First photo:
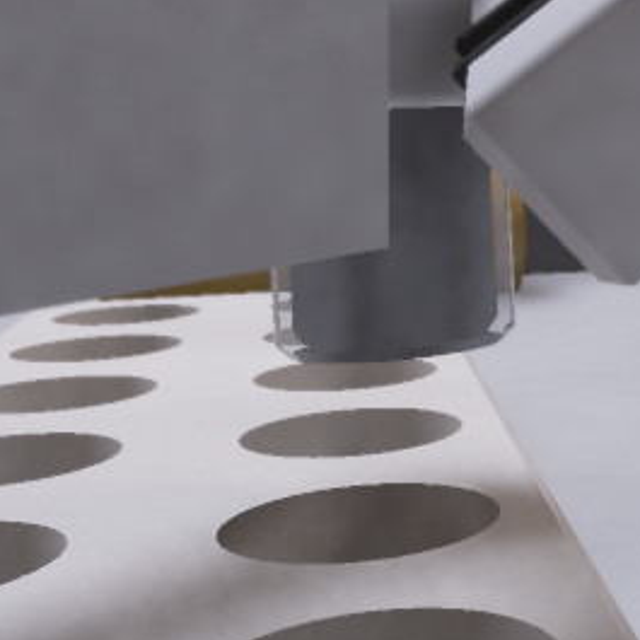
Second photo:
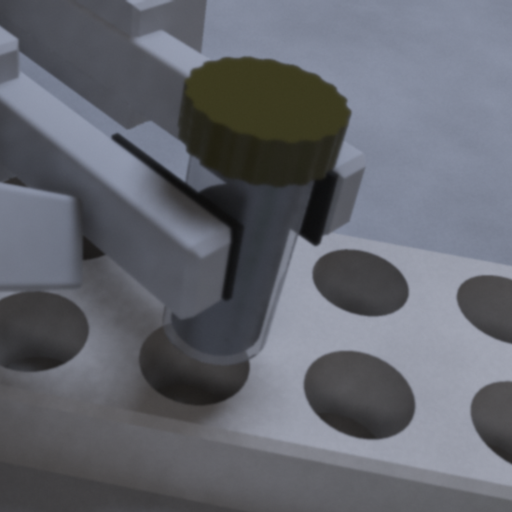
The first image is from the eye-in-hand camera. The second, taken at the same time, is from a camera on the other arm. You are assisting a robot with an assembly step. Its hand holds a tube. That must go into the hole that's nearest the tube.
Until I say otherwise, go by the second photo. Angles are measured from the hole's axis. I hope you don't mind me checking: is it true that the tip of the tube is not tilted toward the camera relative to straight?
No
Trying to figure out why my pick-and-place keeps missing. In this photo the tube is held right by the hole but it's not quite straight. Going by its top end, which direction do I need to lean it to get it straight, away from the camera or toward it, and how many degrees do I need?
Toward the camera, 1.9°
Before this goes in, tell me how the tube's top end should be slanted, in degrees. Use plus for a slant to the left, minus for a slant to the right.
+2.0°
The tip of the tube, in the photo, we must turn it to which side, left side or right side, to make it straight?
right
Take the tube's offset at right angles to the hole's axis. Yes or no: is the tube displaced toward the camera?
Yes
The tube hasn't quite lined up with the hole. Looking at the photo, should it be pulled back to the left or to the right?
It should be pulled back to the left.
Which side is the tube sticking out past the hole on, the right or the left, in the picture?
right
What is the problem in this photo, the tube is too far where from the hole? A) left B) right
B
